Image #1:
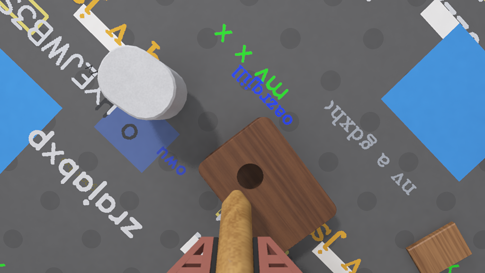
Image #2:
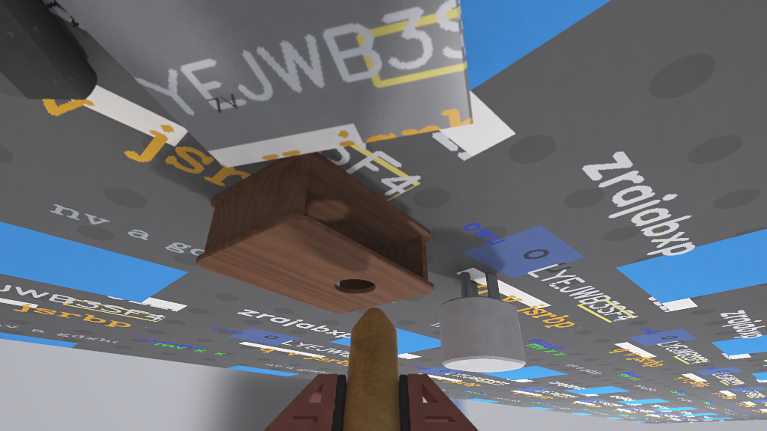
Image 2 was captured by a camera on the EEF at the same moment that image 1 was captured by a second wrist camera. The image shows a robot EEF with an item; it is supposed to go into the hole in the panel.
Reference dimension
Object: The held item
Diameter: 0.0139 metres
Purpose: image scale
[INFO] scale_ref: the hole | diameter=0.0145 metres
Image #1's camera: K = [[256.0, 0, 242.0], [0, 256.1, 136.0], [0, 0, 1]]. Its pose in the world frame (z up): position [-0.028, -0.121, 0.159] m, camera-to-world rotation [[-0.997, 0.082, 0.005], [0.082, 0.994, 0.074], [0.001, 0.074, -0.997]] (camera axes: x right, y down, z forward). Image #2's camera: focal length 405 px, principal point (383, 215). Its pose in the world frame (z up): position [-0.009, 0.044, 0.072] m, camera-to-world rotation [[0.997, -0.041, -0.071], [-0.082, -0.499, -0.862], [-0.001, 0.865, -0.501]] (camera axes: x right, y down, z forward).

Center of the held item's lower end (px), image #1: (236, 194)
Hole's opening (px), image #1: (250, 176)
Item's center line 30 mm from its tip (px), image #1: (235, 248)
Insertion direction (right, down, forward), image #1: [0.00, -0.07, 1.00]
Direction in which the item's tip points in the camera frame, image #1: [0.00, -0.53, 0.85]
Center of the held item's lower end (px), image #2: (374, 314)
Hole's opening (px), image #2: (354, 286)
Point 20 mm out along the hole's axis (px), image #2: (352, 345)
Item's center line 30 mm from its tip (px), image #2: (372, 400)
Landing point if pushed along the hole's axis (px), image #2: (375, 280)
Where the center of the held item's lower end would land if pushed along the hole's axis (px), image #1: (237, 187)
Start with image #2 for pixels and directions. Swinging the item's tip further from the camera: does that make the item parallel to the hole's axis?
No
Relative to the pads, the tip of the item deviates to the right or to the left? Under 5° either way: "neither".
neither
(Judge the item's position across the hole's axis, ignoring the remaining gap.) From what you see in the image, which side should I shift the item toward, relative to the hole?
The left
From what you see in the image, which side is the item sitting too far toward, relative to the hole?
The right
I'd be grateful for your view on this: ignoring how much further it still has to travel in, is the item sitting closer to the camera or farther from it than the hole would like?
closer
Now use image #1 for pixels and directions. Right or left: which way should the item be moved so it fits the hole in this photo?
right
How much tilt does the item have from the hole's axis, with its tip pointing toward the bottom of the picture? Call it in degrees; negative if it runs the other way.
-27.8
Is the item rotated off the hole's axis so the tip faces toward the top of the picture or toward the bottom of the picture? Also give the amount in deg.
Up, 27.8°
